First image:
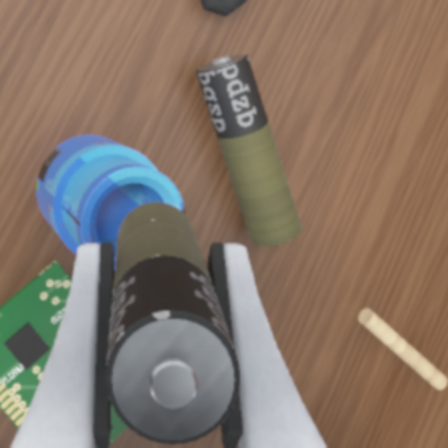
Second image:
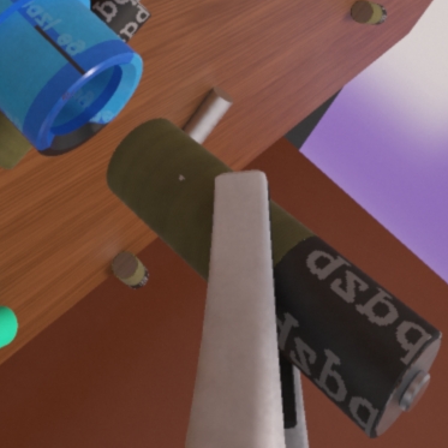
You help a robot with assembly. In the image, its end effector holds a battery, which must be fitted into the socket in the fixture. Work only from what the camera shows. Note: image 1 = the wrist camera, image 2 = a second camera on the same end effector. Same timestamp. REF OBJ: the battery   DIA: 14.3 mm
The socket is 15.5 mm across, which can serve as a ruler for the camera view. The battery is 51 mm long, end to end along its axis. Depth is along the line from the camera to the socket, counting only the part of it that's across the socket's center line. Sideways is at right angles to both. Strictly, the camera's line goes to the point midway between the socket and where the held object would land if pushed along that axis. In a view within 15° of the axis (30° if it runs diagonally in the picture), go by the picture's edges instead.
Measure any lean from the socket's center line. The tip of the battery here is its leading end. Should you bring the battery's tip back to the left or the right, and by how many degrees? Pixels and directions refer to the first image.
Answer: The left, 19°
